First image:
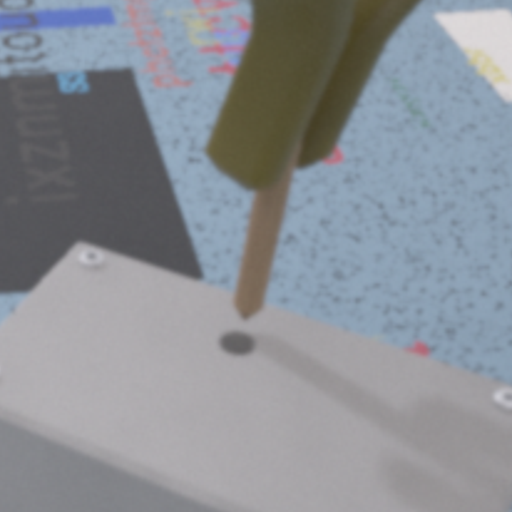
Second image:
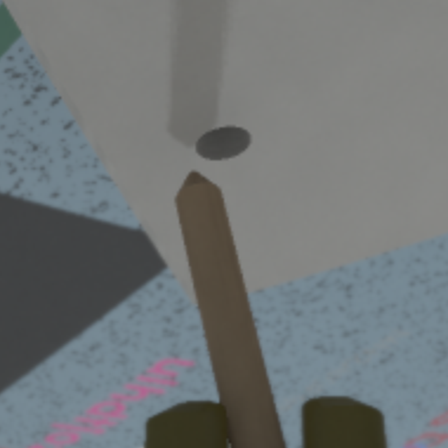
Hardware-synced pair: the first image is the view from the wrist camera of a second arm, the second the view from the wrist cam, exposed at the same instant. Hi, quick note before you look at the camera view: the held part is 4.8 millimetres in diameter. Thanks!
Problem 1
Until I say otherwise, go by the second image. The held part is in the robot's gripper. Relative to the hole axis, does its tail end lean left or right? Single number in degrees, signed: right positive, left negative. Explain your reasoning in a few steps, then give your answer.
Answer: Leading end at (193, 173)
20 mm back along its center line: (233, 345)
If it were straight, that would be at (231, 348)
The difference has a component of 3.2 px right
At about 10.81 px/mm, that's 3.2 / 10.81 = 0.3 mm
Its tail end leans asin(0.3 / 20) = 1° that way, so its leading end points left
=> 1
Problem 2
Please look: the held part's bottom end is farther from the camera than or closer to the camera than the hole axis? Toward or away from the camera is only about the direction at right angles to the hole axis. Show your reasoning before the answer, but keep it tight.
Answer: The second image: leading end at (193, 173), hole at (223, 143)
The first image: leading end at (245, 318), hole at (237, 343)
Let g be the gap along the axis, d the offset away from the second image's camera, and s the offset to the right in the second image
s ≈ -3.7 mm
In the second image it looks 2.3 mm out along the axis: 0.83 g + 0.56 d + 0.01 s = 2.3
In the first image it looks 0.4 mm across the axis (right is positive): -0.91 d - 0.4 s = 0.4
Solving: g = 2.0 mm, d = 1.2 mm
=> Farther
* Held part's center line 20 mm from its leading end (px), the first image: (268, 210)
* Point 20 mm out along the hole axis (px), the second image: (264, 315)
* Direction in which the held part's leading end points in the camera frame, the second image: [-0.22, -0.68, 0.70]
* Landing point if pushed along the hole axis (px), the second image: (189, 157)
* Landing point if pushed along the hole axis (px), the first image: (243, 328)
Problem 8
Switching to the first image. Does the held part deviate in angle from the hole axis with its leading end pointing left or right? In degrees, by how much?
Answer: Left, 1 deg
